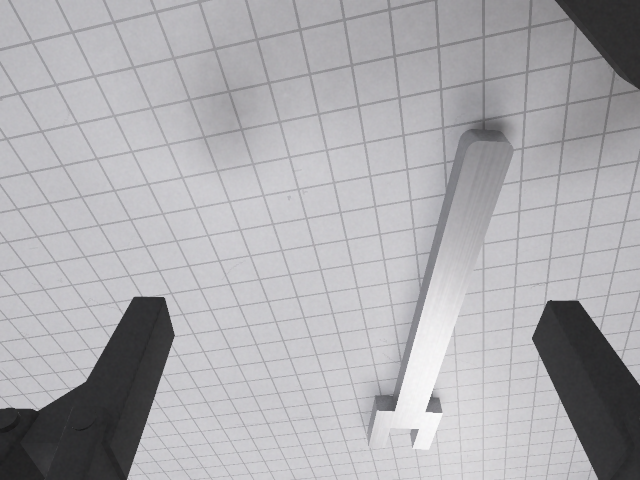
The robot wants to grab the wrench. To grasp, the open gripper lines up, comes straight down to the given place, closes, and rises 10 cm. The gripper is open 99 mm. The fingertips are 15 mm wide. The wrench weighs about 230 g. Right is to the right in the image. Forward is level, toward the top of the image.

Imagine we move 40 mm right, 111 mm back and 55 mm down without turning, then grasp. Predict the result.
It's held firmly, and lifts cleanly.

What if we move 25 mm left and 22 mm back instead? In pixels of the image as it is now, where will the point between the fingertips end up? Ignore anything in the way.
(267, 369)

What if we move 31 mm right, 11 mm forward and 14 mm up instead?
(494, 331)

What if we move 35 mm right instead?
(485, 319)
